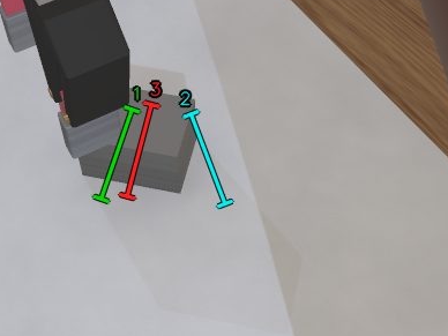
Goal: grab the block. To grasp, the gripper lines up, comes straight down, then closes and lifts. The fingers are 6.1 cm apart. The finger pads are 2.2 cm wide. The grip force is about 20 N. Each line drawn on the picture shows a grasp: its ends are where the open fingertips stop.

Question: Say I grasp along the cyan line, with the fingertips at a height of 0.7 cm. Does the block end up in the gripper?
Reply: No
